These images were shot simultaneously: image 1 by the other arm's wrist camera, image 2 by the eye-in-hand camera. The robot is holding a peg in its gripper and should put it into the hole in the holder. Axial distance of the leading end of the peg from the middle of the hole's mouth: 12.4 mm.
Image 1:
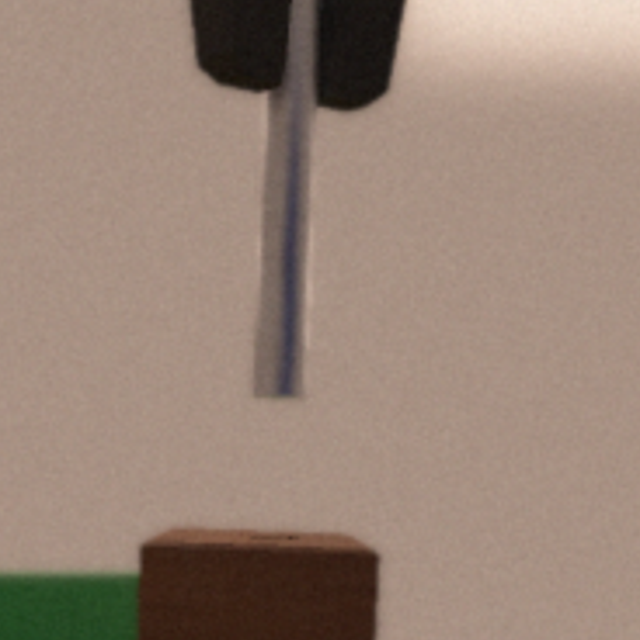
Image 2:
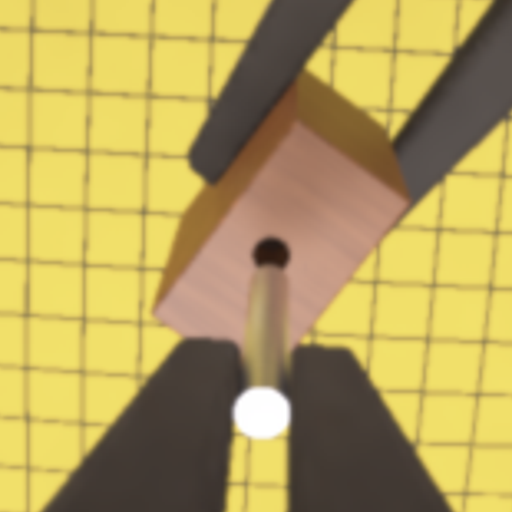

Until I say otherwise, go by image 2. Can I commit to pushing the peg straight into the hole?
Yes. It's lined up and straight, so guide it straight in.
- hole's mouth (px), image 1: (273, 537)
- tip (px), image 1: (279, 397)
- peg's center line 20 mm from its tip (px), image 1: (287, 177)
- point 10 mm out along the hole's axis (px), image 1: (278, 424)
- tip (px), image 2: (269, 284)
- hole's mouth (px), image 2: (271, 255)
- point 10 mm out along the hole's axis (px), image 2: (269, 278)
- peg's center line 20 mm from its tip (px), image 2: (266, 342)
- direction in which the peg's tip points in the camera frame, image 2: [0.02, -0.20, 0.98]
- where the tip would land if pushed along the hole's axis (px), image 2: (271, 255)
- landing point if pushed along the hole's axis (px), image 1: (273, 537)
